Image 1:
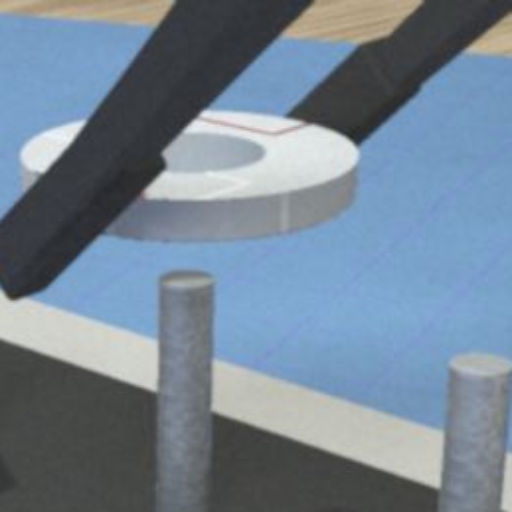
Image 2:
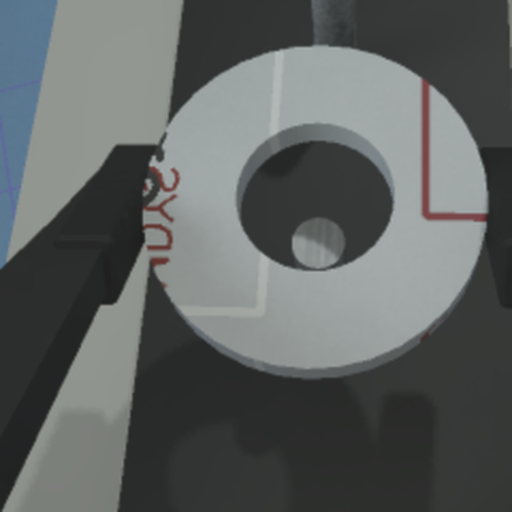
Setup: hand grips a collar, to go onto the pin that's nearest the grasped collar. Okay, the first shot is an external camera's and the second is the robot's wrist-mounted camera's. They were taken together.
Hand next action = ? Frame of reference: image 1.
It's lined up and straight, so slide it straight on.
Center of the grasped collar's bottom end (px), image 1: [188, 192]
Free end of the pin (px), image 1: [186, 278]
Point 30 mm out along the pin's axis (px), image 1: [190, 20]
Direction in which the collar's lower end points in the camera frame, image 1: [0.02, 0.90, 0.43]
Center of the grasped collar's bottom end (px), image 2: [317, 210]
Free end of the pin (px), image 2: [318, 242]
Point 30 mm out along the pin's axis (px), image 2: [306, 138]
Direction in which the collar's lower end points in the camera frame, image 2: [0.00, 0.49, 0.87]
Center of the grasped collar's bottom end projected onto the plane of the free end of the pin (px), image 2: [320, 241]
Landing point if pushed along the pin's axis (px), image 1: [186, 277]
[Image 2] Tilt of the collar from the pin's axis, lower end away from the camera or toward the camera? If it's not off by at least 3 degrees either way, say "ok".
ok
